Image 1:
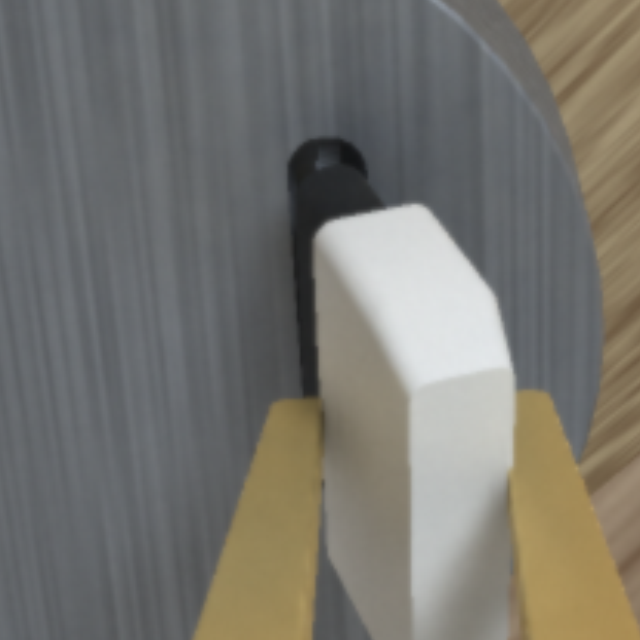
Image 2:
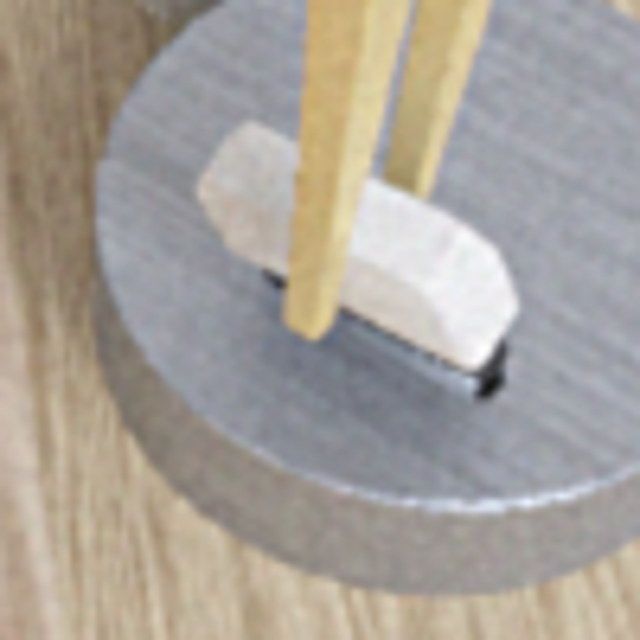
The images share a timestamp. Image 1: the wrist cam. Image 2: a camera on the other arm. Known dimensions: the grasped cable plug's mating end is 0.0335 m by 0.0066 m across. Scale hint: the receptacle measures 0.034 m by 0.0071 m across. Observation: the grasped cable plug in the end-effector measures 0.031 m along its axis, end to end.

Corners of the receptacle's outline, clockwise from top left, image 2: [285, 236], [515, 370], [485, 410], [253, 273]
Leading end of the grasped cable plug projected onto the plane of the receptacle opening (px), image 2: [383, 321]
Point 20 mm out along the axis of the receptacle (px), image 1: [329, 415]
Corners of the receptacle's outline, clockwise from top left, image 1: [284, 140], [365, 137], [381, 469], [308, 472]
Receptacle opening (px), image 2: [383, 321]

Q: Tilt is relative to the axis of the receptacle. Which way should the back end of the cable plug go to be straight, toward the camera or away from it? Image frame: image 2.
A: Away from the camera, by 15°.

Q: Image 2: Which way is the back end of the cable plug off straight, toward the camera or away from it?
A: Toward the camera, by 15°.
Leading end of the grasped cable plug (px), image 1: [335, 327]
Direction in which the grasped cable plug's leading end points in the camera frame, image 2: [0.29, 0.30, 0.91]
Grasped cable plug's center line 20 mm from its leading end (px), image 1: [413, 452]
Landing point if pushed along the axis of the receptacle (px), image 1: [336, 312]

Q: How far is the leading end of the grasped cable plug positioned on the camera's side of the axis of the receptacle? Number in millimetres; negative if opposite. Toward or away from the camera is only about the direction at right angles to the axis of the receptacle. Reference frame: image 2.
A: 0
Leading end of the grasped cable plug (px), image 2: [386, 306]

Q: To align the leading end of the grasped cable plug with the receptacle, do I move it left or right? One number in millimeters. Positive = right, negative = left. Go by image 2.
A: 0
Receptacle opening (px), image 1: [335, 312]
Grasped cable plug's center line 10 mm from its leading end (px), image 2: [369, 274]
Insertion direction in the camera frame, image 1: [-0.02, -0.47, 0.88]

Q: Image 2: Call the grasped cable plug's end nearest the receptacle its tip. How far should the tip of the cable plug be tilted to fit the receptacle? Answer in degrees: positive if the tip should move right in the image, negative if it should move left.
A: -15°

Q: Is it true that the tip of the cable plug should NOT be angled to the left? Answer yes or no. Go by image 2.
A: no

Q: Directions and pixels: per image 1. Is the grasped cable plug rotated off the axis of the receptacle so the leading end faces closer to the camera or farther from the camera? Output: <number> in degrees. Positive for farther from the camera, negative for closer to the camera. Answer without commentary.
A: -6

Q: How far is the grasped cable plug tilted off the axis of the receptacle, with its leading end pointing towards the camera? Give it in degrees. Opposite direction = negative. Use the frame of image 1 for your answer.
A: 6

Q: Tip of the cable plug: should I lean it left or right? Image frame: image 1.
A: Right.

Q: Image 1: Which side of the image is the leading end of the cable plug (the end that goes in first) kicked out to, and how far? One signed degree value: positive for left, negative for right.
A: 21°
